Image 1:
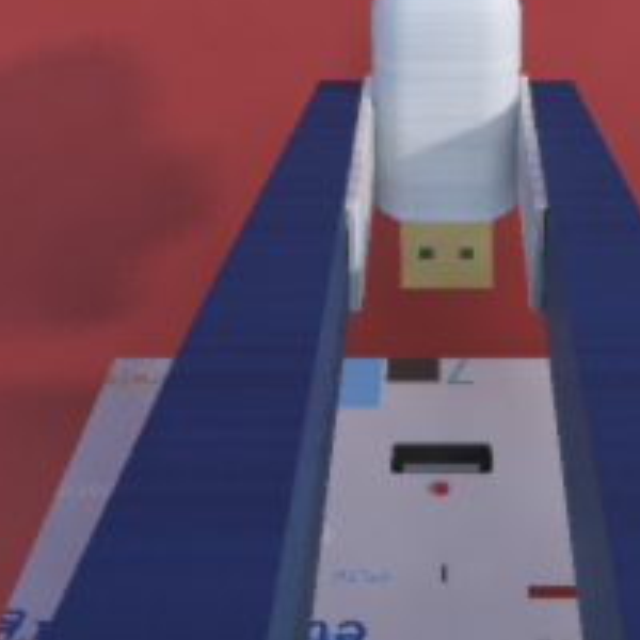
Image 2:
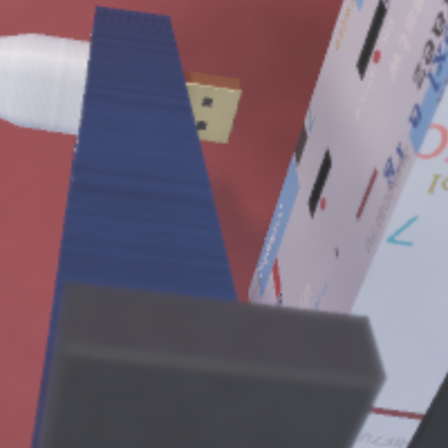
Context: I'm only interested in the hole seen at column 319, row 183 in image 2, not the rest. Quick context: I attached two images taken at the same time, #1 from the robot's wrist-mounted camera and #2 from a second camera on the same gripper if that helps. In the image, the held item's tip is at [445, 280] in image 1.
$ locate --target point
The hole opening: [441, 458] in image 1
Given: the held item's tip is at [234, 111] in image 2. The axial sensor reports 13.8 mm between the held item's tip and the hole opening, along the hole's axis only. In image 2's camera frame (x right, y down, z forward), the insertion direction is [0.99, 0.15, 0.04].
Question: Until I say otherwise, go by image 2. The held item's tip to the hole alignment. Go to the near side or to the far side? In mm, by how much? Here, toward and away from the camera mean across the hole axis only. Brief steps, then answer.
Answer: Image 2: leading end at [234, 111], hole at [319, 183]
Image 1: leading end at [445, 280], hole at [441, 458]
Let g be the gap along the axis, d the offset away from image 2's camera, and s the offset downward in image 2
s ≈ -10.4 mm
In image 2 it looks 17.1 mm out along the axis: 0.96 g + 0.28 d + 0.01 s = 17.1
In image 1 it looks 0.6 mm across the axis (right is positive): -0.56 d - 0.83 s = 0.6
Solving: g = 13.7 mm, d = 14.3 mm
=> near side, 14.3 mm
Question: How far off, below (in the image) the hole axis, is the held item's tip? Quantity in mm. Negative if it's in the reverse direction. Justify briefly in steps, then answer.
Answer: Leading end at [234, 111], hole at [319, 183]
Gap along the axis ≈ 13.8 mm
Pushed straight in, it lands at [306, 122]
Its miss has a component of 58.3 px toward the top of the picture
Scale that way ≈ 5.58 px/mm
Offset = 58.3 / 5.58 = 10.4 mm
=> -10.4
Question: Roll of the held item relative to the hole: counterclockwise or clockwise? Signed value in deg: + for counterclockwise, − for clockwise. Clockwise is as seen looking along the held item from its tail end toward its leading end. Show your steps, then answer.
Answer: Across its leading end, its midline runs from [227, 137] to [241, 84]
Matched to the hole, that would run from [227, 137] to [241, 84]
So it's rolled about 0°
=> 0
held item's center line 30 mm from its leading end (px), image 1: [445, 76]
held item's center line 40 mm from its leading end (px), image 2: [21, 79]
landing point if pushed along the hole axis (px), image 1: [445, 365]
